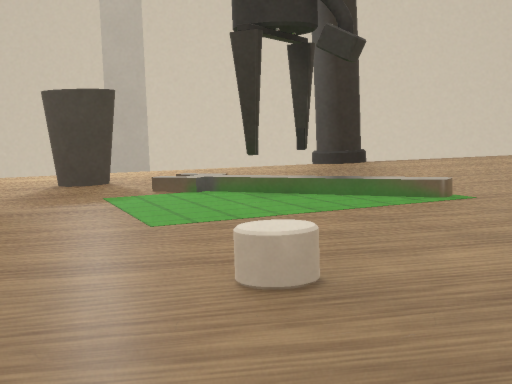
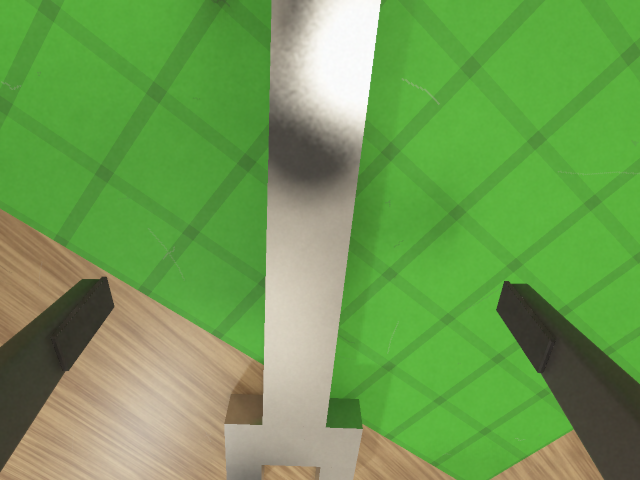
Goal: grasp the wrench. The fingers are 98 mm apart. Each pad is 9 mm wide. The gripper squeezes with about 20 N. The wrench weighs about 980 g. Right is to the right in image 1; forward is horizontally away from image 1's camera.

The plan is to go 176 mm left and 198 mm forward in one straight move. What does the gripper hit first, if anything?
The cup
